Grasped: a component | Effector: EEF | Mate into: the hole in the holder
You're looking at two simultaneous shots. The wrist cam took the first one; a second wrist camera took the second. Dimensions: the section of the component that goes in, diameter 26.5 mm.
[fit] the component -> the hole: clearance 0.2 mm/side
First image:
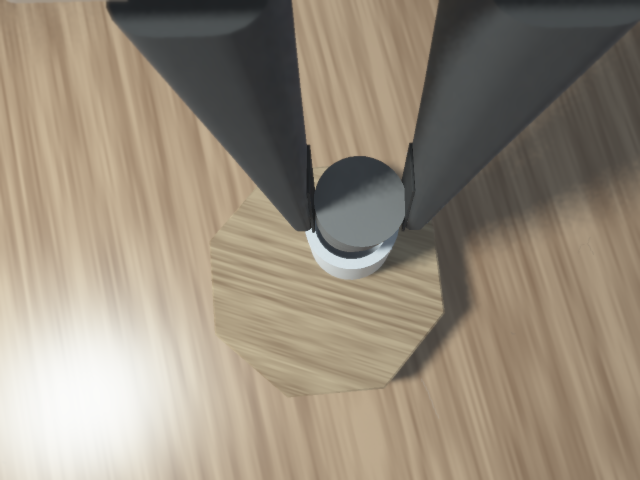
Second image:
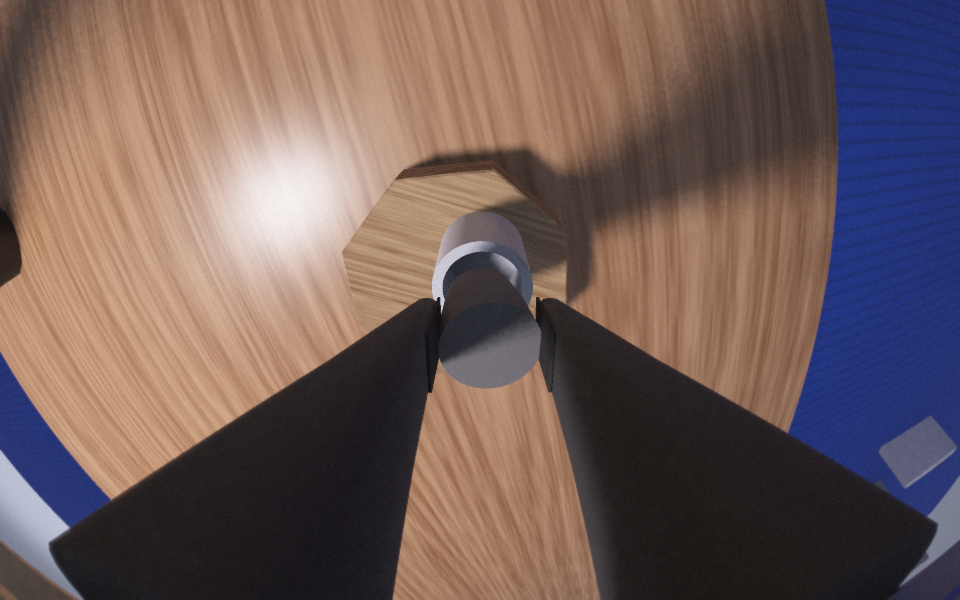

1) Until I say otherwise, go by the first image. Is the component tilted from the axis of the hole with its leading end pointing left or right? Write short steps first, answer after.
Leading end at x=350, y=219
20 mm back along its center line: x=357, y=206
If it were straight, that would be at x=351, y=206
The difference has a component of 6.5 px right
At about 3.21 px/mm, that's 6.5 / 3.21 = 2.0 mm
Its tail end leans asin(2.0 / 20) = 6° that way, so its leading end points left
Answer: left
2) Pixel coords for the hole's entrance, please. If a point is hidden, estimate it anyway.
x=351, y=222
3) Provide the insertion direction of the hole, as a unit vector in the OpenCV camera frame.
[0.04, 0.16, 0.99]
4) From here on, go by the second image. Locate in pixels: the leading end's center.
x=480, y=300
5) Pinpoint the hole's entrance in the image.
x=482, y=289
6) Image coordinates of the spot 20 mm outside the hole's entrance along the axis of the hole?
x=482, y=319
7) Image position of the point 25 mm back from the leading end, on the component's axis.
x=490, y=344
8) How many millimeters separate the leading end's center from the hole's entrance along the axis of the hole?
6.7 mm
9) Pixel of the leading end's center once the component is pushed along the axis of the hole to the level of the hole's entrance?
x=480, y=290
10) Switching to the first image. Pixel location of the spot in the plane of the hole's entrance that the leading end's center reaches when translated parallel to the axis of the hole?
x=349, y=223
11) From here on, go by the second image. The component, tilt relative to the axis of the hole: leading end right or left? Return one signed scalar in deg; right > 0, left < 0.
-6
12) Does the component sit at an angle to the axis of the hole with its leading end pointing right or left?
left
